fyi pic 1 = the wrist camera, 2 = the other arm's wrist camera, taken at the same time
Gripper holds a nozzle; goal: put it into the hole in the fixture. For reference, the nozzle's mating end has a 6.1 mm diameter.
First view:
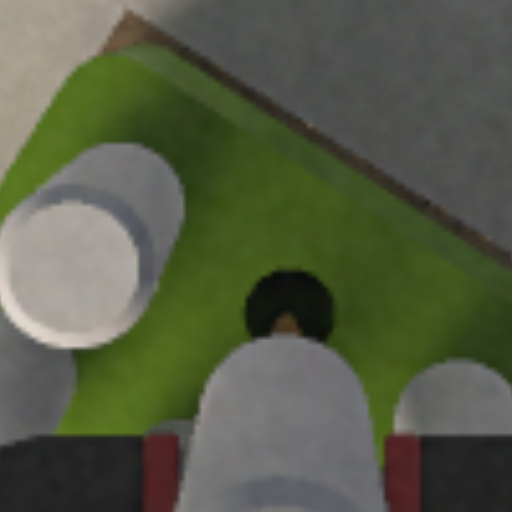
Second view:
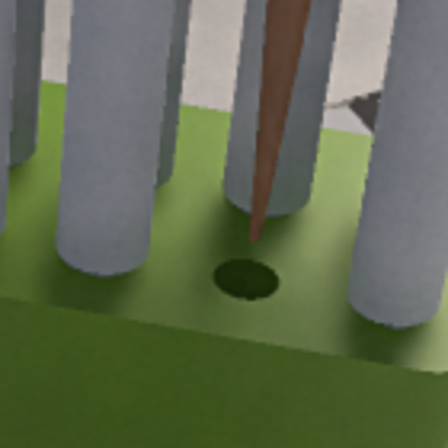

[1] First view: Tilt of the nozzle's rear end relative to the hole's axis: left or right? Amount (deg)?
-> 0°
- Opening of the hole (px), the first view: [289, 314]
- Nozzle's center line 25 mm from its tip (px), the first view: [285, 369]
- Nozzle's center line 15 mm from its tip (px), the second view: [272, 116]
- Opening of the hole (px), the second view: [246, 279]
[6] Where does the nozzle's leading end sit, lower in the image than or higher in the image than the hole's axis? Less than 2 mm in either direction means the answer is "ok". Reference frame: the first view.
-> ok
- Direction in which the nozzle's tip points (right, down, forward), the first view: [0.00, -0.13, 0.99]
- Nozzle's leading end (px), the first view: [286, 322]
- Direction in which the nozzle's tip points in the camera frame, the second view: [-0.10, 0.77, 0.63]
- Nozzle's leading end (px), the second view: [254, 238]
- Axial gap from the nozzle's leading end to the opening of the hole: 5.2 mm
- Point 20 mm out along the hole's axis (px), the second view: [268, 119]
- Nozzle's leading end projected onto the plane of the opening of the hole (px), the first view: [286, 313]
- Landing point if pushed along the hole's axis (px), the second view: [248, 279]
